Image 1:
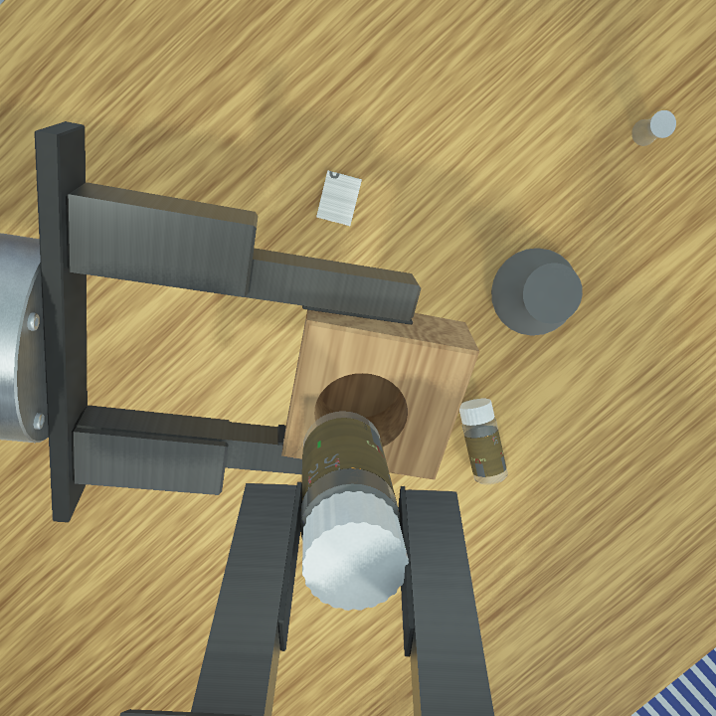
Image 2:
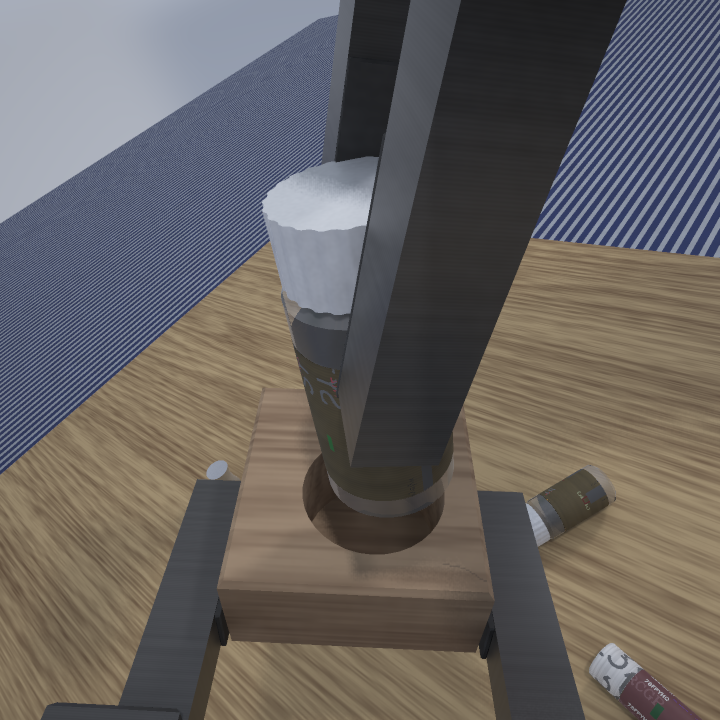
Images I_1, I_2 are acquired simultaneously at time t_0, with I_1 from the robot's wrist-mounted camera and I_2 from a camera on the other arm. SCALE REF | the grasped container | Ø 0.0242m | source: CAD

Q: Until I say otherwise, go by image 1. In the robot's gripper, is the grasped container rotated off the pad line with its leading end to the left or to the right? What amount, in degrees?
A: 5° left
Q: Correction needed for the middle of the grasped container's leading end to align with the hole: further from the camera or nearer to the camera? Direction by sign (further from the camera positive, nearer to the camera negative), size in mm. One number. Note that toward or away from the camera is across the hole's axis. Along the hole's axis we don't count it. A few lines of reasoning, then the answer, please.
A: Image 1: leading end at (341, 444), hole at (361, 414)
Image 2: leading end at (391, 470), hole at (373, 489)
Let g be the gap along the axis, d the offset away from image 1's camera, and s the offset to the right in image 1
s ≈ -6.5 mm
In image 1 it looks 9.0 mm out along the axis: 0.55 g + 0.84 d + 0.03 s = 9.0
In image 2 it looks 3.2 mm across the axis (right is positive): 0.96 d - 0.27 s = 3.2
Solving: g = 14.4 mm, d = 1.5 mm
So: -1.5
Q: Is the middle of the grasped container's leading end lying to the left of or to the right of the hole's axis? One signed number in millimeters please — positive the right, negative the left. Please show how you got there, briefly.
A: Leading end at (341, 444), hole at (361, 414)
Gap along the axis ≈ 14.5 mm
Pushed straight in, it lands at (341, 418)
Its miss has a component of 19.5 px to the left
Scale that way ≈ 2.98 px/mm
Offset = 19.5 / 2.98 = 6.5 mm
So: -6.5
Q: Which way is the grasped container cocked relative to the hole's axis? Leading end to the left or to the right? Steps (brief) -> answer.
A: Leading end at (341, 444)
50 mm back along its center line: (353, 545)
If it were straight, that would be at (342, 571)
The difference has a component of 11.9 px to the right
At about 4.33 px/mm, that's 11.9 / 4.33 = 2.7 mm
Its back end leans asin(2.7 / 50) = 3° that way, so its leading end points to the left
So: left
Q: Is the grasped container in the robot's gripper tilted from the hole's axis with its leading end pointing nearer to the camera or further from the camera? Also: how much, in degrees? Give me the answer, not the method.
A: 9° further
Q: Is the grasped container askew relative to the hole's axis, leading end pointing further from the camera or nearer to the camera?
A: further
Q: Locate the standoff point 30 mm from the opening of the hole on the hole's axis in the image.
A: (364, 471)
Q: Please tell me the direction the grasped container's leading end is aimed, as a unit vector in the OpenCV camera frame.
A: [-0.06, -0.32, 0.95]
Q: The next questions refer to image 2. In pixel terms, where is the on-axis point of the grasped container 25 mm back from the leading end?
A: (376, 374)
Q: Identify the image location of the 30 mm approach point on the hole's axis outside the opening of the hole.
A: (379, 391)
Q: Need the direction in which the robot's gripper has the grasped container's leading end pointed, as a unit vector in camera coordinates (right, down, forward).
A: [0.15, 0.77, 0.62]
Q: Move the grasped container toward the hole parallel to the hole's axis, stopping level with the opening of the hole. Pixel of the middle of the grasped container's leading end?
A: (387, 513)
